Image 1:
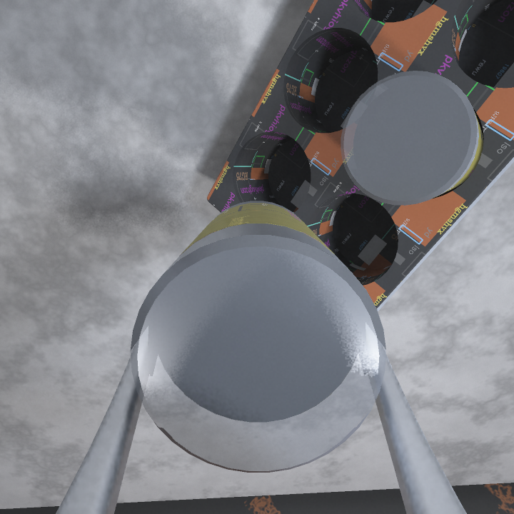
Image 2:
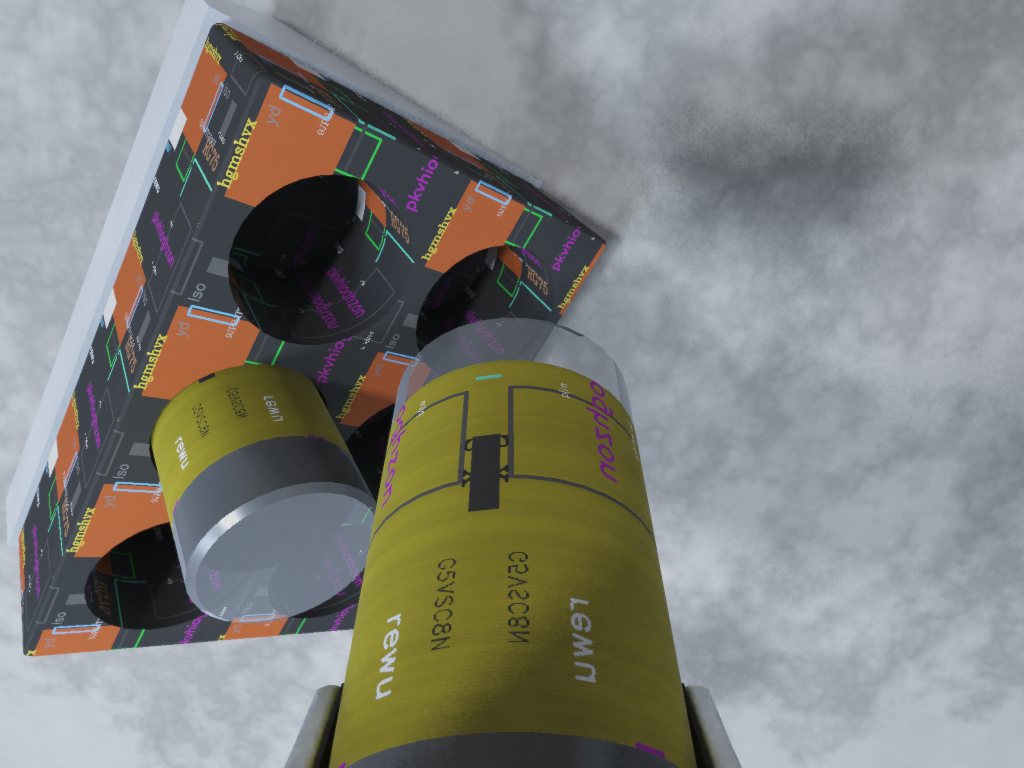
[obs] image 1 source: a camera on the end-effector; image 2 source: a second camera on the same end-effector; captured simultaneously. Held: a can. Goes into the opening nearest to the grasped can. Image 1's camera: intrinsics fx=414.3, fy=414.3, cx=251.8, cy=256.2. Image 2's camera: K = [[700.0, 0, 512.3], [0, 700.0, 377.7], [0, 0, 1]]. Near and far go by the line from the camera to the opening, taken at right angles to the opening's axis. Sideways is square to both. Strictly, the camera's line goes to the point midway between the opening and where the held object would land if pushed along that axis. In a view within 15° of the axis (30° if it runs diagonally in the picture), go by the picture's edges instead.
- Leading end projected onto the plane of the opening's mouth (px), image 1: (318, 235)
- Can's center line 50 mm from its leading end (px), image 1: (257, 290)
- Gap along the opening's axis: 77 mm
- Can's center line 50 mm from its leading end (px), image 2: (512, 596)
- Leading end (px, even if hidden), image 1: (256, 259)
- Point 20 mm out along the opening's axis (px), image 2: (350, 299)

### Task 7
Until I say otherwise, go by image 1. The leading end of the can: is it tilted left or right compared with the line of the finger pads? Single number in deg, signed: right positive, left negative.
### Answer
0
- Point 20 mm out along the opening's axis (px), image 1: (338, 246)

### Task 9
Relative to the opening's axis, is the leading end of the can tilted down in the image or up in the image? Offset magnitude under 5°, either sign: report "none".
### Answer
Up

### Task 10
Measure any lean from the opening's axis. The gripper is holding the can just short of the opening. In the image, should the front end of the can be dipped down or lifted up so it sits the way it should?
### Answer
down
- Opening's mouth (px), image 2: (327, 265)
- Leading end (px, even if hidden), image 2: (512, 404)
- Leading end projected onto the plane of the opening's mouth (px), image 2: (388, 253)
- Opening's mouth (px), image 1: (349, 240)

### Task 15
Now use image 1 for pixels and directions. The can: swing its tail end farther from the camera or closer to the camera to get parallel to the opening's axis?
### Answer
Farther

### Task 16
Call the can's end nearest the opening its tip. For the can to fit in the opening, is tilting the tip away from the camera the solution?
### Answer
No
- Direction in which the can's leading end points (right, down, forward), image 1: [0.01, -0.20, 0.98]

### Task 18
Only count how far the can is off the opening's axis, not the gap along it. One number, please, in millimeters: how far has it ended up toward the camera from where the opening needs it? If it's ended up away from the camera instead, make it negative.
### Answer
-16 mm

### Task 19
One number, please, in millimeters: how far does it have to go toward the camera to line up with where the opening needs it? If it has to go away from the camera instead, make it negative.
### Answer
+16 mm
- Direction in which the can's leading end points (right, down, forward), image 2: [0.00, -0.66, 0.75]
